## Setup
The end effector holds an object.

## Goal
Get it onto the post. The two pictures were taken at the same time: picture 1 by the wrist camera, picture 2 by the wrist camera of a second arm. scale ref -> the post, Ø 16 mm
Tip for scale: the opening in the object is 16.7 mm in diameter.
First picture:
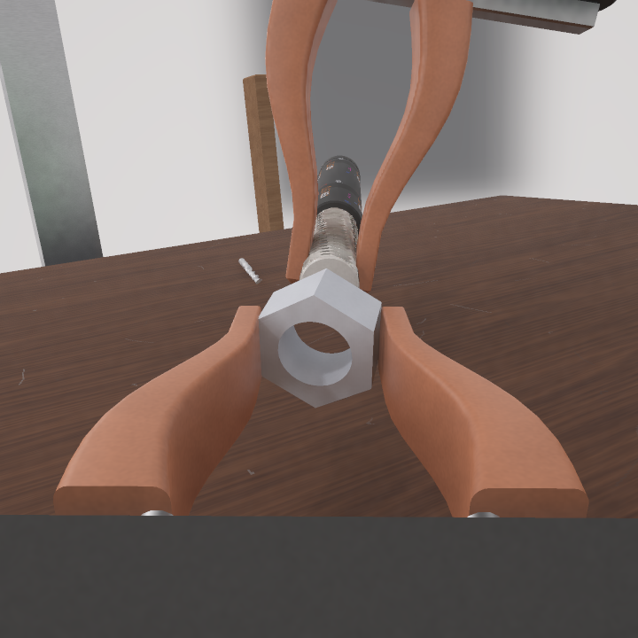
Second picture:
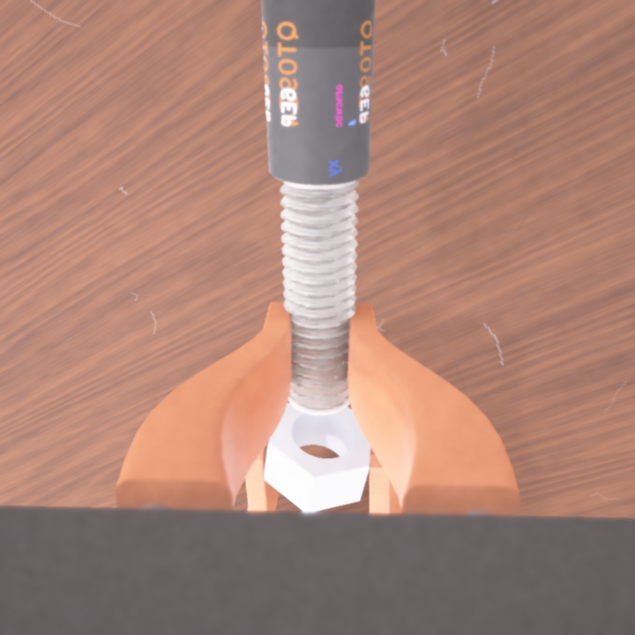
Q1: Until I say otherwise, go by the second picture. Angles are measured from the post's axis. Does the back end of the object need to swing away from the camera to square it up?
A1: No

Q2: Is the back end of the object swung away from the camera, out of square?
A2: Yes

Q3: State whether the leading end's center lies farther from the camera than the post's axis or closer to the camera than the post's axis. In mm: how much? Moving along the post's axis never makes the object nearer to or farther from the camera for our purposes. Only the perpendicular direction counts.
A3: Farther, 4 mm

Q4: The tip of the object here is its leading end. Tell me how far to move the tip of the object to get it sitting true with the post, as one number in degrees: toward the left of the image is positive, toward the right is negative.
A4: 8.4°

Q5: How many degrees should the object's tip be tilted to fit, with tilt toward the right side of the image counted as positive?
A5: -8.4°
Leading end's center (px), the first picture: [327, 323]
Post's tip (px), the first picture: [329, 285]
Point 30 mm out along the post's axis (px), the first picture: [324, 334]
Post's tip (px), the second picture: [320, 396]
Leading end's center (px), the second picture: [323, 433]
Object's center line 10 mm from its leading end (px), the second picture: [318, 459]
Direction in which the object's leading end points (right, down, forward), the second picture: [0.14, -0.80, -0.58]
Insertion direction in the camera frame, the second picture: [-0.01, -0.88, -0.47]
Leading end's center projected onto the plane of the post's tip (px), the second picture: [323, 386]
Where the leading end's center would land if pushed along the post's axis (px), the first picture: [329, 300]
